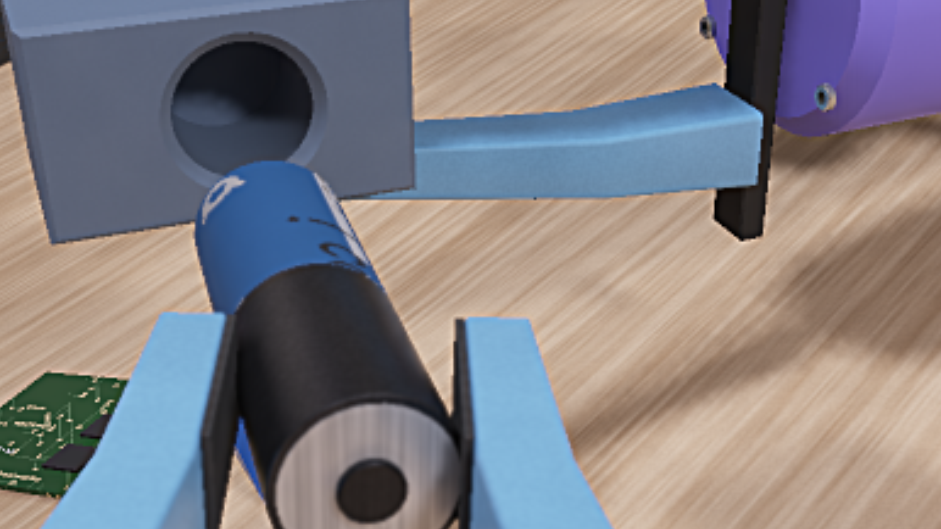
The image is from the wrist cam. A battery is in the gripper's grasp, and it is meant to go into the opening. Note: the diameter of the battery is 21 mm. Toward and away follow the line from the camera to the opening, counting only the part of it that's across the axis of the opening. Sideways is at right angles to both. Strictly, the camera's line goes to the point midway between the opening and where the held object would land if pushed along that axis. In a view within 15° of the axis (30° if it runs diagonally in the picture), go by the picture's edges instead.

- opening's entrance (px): [245, 115]
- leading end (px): [269, 231]
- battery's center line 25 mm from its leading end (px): [298, 304]
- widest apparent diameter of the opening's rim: 144 px
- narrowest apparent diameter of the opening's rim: 135 px
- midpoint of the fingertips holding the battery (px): [346, 367]
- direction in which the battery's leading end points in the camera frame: [-0.27, -0.46, 0.84]
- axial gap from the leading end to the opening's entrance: 25.9 mm
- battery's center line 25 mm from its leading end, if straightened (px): [313, 314]
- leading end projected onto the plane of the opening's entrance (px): [232, 160]
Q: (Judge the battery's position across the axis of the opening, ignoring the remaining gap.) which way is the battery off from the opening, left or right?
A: left
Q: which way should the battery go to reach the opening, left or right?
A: right
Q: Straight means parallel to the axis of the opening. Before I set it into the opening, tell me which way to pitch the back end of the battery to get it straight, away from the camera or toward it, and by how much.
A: Away from the camera by 5°
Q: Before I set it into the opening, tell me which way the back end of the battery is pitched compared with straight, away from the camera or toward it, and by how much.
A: Toward the camera by 5°
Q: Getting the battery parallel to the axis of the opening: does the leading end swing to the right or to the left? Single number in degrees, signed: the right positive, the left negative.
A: -2
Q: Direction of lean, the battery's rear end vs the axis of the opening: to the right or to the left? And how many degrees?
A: 2° left
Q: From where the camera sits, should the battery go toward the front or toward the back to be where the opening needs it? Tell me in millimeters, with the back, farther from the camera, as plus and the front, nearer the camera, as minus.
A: -5.4 mm
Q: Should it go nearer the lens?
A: Yes
